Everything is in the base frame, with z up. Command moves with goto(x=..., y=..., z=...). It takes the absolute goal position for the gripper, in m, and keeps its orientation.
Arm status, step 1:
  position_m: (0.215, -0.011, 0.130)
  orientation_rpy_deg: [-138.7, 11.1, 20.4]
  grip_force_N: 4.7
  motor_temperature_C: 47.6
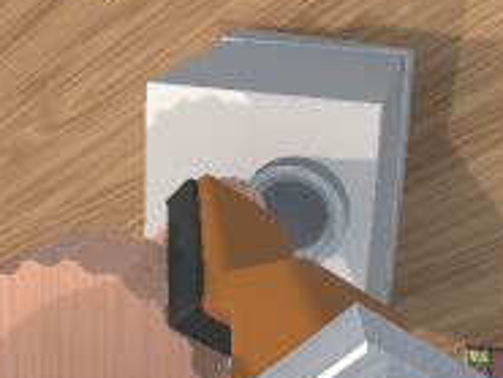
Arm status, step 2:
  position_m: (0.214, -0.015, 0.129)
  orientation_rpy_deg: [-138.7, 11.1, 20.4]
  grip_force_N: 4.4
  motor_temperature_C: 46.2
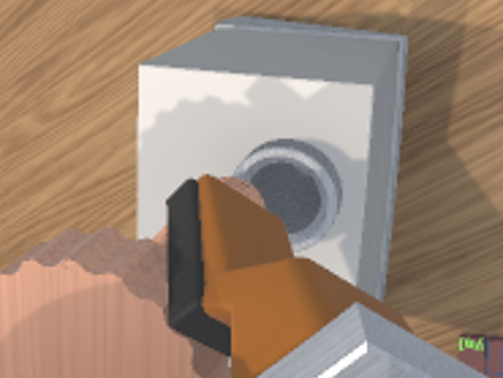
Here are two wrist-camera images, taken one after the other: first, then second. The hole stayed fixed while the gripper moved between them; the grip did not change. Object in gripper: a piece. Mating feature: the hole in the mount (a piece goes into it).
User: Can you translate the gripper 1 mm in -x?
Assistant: goto(x=0.213, y=-0.015, z=0.129)
